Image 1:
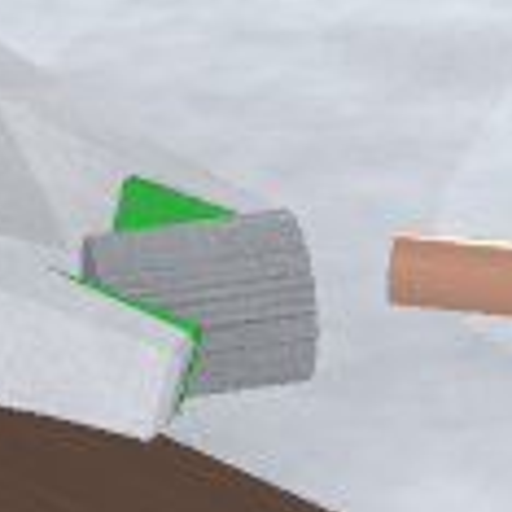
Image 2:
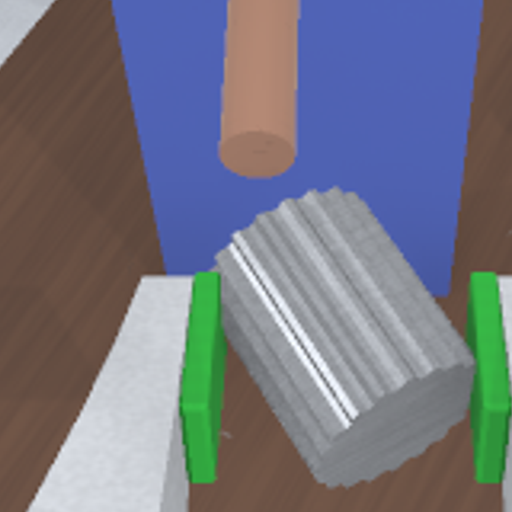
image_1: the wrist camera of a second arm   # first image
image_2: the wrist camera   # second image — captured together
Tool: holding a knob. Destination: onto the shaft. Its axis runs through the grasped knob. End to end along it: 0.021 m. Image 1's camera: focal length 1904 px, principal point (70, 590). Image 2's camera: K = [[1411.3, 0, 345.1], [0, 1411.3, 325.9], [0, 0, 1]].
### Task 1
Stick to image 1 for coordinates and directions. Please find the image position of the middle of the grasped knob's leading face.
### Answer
(295, 295)
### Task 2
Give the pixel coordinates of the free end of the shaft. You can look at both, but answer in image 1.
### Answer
(395, 268)
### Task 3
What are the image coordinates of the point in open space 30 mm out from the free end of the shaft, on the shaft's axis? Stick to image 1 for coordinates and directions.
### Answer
(120, 241)
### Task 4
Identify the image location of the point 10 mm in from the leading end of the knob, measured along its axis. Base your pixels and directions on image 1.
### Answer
(201, 308)
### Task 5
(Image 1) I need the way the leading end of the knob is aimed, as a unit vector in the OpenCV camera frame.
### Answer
[0.98, -0.15, 0.09]
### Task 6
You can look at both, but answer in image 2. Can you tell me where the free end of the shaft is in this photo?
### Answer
(257, 155)
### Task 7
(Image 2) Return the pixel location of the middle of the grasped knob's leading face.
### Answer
(286, 254)
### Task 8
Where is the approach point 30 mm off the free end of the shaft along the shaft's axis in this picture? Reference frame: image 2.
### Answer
(246, 431)
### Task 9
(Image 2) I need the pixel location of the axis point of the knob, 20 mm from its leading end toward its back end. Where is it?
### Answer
(395, 417)
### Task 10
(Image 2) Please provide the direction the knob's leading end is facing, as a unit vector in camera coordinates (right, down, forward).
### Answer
[-0.51, -0.75, 0.42]
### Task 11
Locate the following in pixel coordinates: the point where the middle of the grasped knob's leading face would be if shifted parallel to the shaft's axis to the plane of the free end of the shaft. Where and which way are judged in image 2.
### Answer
(288, 172)
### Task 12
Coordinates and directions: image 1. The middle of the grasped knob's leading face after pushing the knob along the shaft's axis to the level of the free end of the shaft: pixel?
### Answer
(387, 304)
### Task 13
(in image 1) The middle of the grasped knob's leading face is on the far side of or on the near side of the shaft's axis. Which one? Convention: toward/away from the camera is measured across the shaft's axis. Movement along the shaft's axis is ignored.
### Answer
Near side
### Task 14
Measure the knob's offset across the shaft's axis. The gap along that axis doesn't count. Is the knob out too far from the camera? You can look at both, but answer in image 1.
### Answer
No
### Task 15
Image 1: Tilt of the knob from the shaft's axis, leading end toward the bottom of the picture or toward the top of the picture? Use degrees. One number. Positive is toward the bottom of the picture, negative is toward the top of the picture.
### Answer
-13
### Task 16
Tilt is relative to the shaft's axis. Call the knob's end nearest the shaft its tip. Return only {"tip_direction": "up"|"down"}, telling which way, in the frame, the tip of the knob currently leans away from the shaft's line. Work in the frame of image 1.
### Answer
{"tip_direction": "up"}
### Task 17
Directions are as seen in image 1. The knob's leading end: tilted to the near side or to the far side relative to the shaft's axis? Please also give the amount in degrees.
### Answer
Far side, 28 degrees
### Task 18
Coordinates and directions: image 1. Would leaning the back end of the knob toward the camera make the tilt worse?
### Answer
Yes
